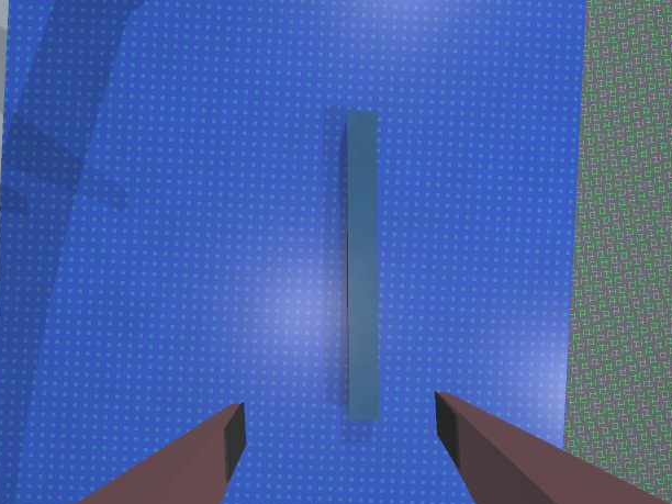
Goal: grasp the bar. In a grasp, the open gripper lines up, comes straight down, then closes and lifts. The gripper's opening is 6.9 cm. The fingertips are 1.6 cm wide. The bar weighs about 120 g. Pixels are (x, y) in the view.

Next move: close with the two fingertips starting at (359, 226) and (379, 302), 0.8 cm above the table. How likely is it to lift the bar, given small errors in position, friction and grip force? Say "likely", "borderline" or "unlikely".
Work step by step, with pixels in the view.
Way in: a finger hits the bar at (373, 307).
Answer: unlikely
